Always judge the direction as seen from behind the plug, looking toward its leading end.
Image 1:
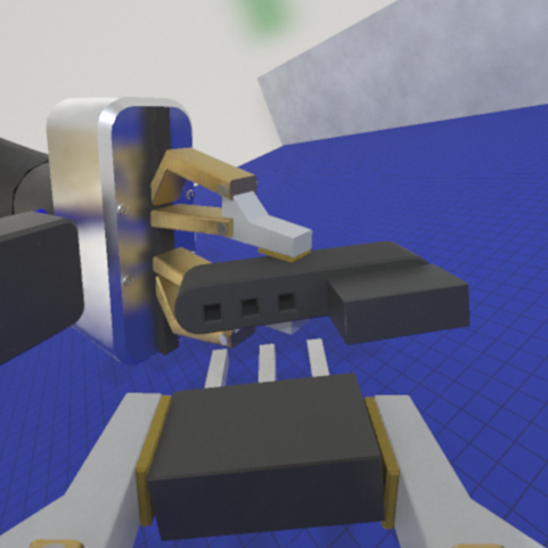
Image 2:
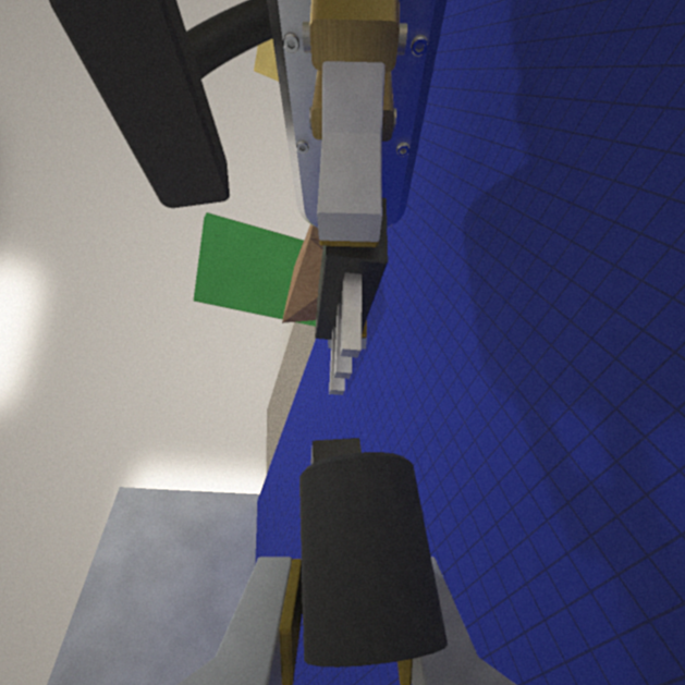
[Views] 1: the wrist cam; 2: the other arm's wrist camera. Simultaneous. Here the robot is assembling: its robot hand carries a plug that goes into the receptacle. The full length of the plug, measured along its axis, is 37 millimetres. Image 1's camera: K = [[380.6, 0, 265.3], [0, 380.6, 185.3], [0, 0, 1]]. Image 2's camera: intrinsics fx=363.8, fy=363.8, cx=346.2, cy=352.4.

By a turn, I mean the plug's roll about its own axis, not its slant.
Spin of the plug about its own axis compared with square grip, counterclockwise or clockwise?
counterclockwise
